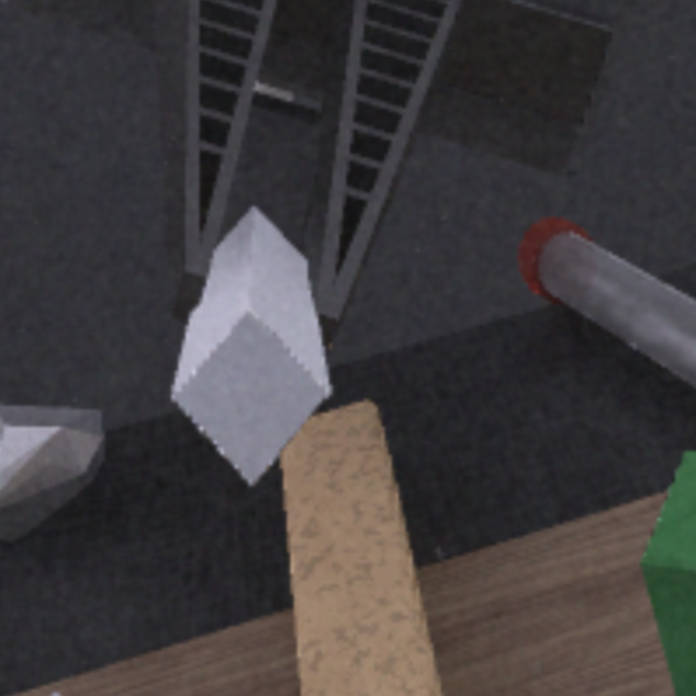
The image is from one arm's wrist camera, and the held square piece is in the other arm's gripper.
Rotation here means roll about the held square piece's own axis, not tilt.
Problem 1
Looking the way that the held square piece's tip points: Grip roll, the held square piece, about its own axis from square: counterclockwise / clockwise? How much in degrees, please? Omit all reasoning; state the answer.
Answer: Counterclockwise, 27°
